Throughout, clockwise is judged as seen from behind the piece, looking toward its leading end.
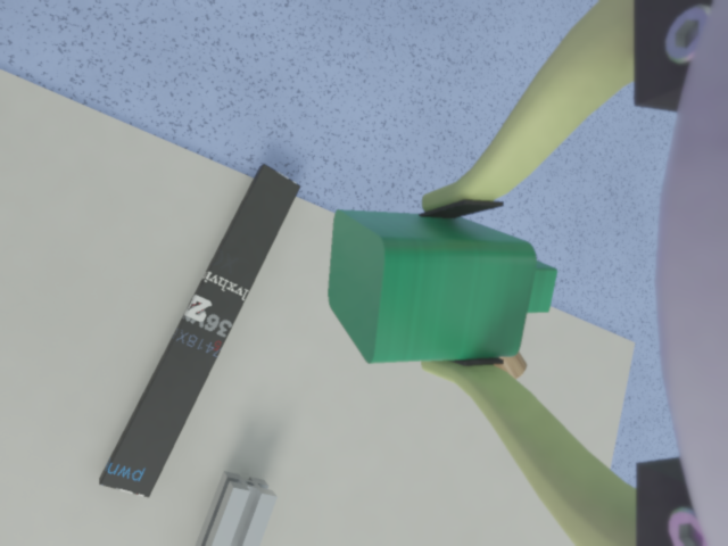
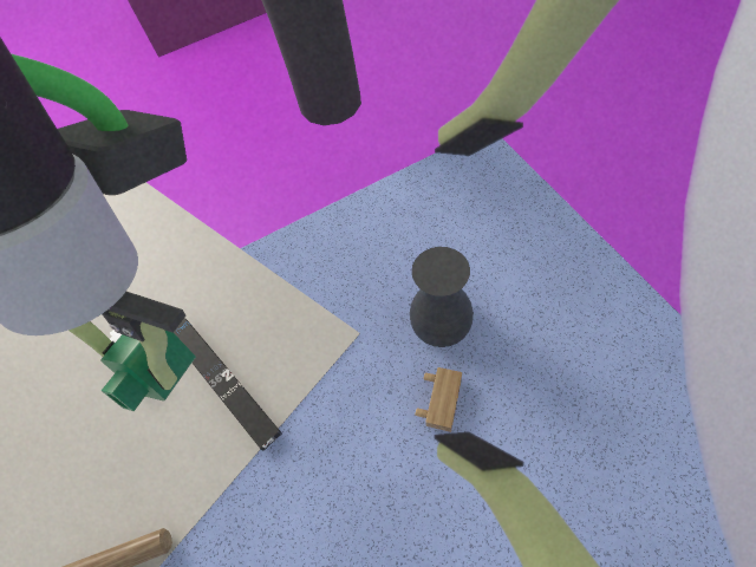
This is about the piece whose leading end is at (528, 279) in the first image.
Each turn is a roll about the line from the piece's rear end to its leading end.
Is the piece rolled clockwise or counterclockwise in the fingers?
clockwise
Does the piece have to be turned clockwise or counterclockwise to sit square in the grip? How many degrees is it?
counterclockwise, 17.1°
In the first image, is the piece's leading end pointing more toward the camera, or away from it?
away
